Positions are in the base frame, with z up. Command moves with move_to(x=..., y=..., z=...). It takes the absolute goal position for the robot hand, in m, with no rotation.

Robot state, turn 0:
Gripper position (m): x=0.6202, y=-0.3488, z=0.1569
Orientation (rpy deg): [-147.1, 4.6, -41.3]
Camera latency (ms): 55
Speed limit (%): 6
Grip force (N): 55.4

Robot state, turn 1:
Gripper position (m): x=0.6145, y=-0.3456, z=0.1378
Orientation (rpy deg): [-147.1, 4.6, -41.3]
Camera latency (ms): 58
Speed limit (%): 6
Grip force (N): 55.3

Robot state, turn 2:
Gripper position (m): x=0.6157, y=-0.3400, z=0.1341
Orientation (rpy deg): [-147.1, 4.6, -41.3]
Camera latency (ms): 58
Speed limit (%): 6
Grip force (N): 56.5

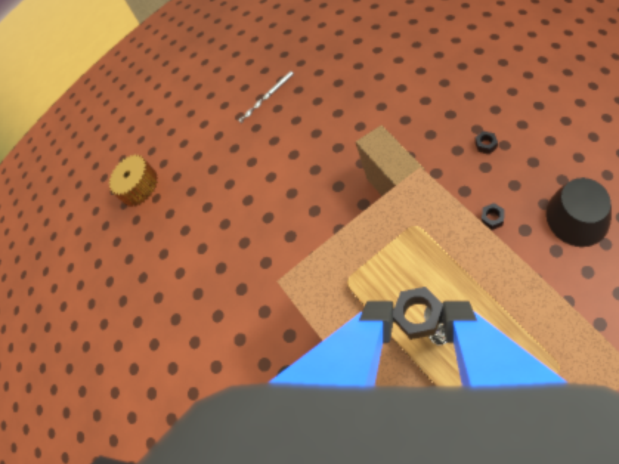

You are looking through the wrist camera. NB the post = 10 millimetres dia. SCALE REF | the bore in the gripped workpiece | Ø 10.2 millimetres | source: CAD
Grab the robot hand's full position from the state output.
x=0.6157, y=-0.3400, z=0.1341
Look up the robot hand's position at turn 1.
x=0.6145, y=-0.3456, z=0.1378
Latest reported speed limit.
6%
